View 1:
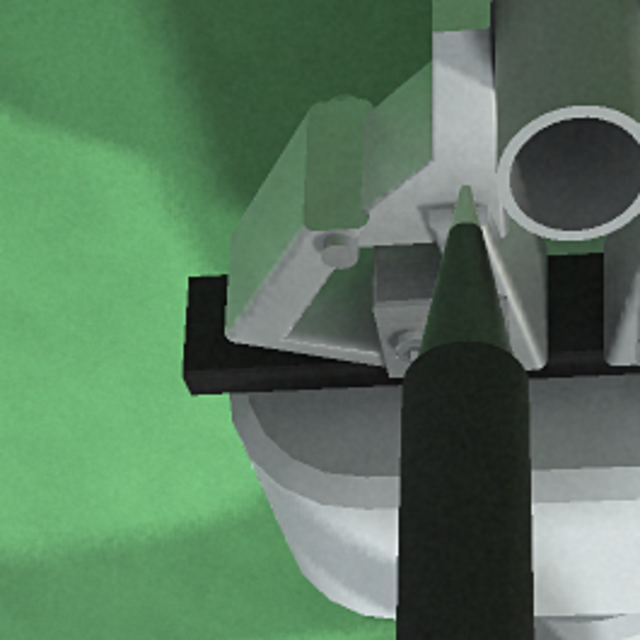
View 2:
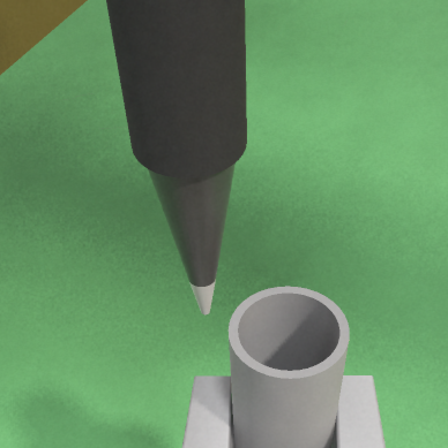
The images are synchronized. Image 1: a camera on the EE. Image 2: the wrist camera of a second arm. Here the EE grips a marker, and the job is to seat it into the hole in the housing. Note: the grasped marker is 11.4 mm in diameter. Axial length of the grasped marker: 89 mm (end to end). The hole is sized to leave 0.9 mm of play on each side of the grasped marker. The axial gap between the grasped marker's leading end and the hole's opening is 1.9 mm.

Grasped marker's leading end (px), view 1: (465, 189)
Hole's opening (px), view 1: (577, 176)
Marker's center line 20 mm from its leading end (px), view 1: (465, 348)
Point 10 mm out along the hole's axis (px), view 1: (580, 252)
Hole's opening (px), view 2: (288, 330)
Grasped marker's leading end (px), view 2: (205, 311)
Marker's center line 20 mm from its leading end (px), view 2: (193, 180)
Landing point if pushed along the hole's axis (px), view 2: (206, 321)
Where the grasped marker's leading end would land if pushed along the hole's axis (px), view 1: (465, 175)
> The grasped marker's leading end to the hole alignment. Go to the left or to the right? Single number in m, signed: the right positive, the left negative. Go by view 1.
0.0108
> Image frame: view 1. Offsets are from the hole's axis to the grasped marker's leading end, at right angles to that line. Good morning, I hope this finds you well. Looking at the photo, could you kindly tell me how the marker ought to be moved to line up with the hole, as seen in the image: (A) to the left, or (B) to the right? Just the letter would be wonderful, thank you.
B
